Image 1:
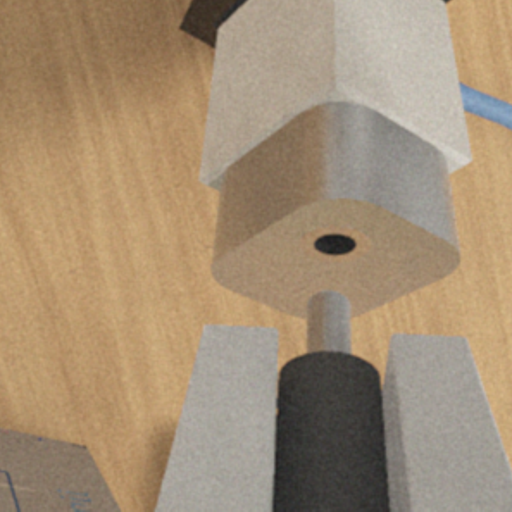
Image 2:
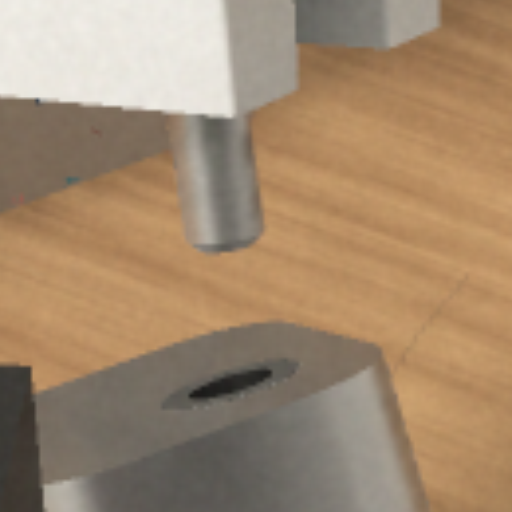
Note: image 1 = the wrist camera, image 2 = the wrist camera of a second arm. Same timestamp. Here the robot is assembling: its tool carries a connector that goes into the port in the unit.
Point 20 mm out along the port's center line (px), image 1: (337, 392)
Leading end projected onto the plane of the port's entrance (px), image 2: (266, 375)
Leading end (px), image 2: (226, 245)
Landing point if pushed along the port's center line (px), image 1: (327, 235)

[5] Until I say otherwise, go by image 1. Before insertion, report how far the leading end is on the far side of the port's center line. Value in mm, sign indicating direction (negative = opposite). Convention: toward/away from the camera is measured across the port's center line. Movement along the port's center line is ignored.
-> -2.3

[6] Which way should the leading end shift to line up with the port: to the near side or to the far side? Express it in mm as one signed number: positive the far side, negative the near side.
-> 2.3

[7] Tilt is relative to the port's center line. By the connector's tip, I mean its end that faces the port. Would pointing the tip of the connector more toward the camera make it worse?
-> No

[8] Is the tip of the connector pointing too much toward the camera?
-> No
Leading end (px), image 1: (328, 299)

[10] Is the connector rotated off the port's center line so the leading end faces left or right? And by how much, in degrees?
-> 0°
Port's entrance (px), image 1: (334, 244)
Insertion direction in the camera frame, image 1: [0.06, -0.75, 0.66]
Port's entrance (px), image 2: (231, 384)
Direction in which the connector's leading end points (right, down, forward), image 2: [0.15, 0.98, 0.16]
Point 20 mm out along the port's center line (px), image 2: (145, 104)
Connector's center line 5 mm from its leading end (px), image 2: (216, 173)
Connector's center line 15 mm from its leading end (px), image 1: (329, 413)

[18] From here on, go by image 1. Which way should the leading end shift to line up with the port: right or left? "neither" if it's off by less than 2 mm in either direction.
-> neither

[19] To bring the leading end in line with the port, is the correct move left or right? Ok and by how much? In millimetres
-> 0.9 mm right
